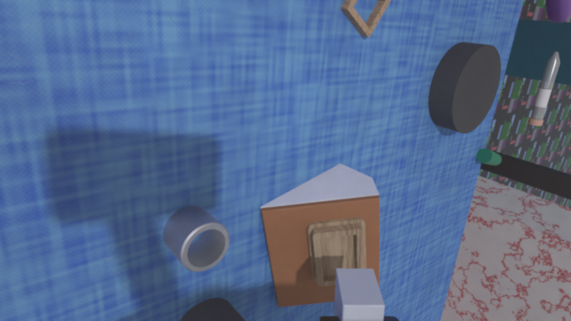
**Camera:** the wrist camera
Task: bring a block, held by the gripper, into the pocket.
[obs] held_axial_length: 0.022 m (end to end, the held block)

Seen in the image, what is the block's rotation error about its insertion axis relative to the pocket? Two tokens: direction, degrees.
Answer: clockwise 7
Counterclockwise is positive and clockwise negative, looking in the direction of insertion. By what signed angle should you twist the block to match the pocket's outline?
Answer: +7°
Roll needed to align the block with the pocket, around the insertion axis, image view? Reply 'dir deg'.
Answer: ccw 7
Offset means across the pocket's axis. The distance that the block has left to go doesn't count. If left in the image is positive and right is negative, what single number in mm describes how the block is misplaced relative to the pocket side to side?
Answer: -2 mm
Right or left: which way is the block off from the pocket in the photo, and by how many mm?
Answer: Right, 2 mm
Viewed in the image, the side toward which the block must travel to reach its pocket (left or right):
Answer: Left
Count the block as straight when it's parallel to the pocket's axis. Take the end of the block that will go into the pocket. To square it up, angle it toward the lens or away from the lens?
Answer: Toward the lens
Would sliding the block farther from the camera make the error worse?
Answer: No
